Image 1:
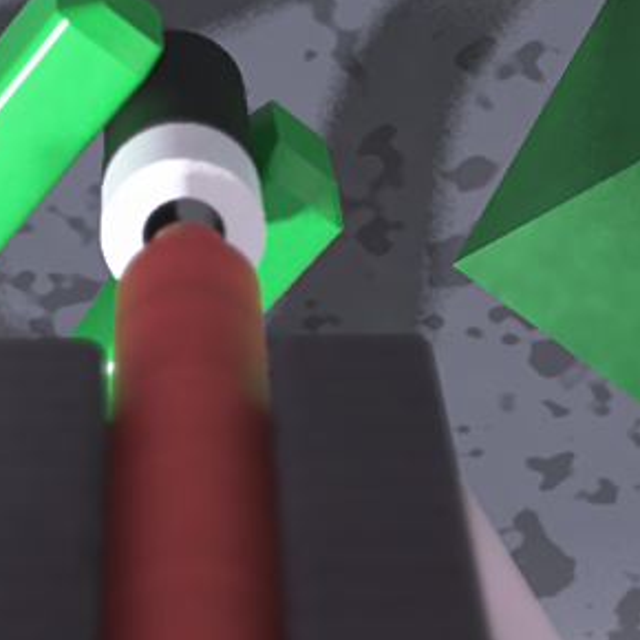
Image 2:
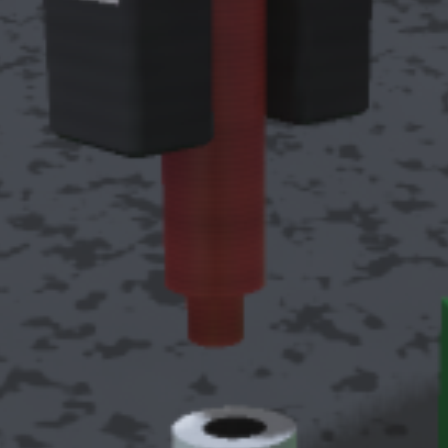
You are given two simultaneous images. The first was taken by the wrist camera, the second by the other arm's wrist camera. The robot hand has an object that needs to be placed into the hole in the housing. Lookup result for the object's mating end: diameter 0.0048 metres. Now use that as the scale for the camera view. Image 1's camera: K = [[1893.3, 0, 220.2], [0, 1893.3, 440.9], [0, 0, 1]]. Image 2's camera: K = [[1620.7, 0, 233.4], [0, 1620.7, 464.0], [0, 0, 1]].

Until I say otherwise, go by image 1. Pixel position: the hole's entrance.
(183, 235)
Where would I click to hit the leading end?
(188, 254)
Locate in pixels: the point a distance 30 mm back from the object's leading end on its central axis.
(192, 569)
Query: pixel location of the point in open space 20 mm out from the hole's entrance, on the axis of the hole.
(193, 397)
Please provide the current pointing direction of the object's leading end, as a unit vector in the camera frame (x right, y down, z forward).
[-0.02, -0.57, 0.82]
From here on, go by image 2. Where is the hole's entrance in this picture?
(234, 427)
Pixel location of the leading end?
(215, 338)
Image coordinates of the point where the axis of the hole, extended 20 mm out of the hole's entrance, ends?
(230, 192)
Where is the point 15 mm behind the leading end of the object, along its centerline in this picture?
(213, 160)
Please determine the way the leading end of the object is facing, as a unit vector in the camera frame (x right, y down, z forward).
[0.01, 0.91, 0.41]
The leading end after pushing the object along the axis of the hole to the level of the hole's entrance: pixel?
(217, 420)
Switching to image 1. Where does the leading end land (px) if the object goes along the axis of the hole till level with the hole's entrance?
(184, 202)
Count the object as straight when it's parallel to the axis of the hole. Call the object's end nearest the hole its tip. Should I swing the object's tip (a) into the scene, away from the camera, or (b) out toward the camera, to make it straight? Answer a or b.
a
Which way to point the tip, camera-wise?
Away from the camera.
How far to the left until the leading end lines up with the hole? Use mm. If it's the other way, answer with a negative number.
0.2
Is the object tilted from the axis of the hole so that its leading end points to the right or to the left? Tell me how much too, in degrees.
Right, 1.5°
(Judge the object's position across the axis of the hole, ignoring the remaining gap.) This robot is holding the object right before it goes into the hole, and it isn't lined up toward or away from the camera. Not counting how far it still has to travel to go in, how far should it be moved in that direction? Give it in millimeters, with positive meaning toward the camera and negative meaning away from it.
-2.3 mm
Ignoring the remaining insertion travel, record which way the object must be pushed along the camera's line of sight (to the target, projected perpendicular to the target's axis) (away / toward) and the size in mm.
Away, 2.3 mm
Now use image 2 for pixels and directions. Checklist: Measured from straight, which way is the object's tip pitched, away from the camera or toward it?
The tip is pitched 2.7° away from the camera.
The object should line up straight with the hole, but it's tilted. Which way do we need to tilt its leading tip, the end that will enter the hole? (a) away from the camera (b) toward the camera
b
